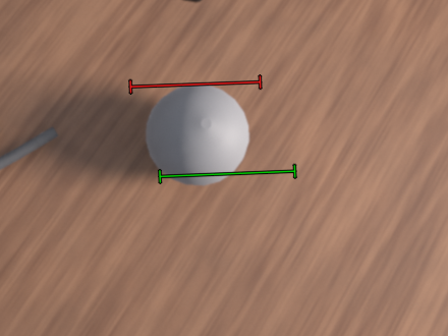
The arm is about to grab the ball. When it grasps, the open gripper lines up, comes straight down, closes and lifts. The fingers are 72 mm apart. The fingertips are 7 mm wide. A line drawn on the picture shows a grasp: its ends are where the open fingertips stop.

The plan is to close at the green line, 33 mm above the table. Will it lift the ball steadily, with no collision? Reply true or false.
false
